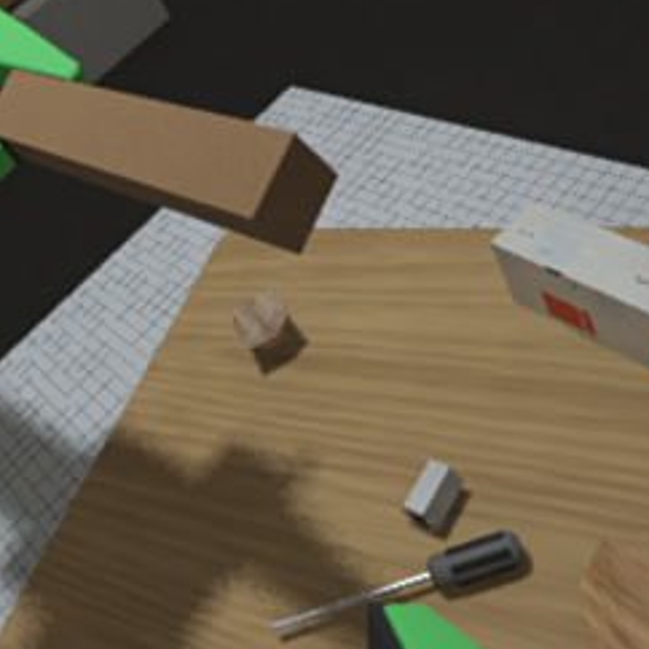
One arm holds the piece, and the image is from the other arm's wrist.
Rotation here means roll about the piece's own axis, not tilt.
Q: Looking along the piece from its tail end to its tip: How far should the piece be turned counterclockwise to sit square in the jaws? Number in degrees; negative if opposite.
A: 20

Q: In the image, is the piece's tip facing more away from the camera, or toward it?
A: toward

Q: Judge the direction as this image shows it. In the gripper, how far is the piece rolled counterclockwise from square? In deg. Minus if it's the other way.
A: 20

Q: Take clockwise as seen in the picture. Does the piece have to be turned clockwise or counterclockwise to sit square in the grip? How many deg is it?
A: 20° clockwise

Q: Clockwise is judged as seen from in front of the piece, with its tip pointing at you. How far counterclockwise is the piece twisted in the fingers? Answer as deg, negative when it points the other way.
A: 20
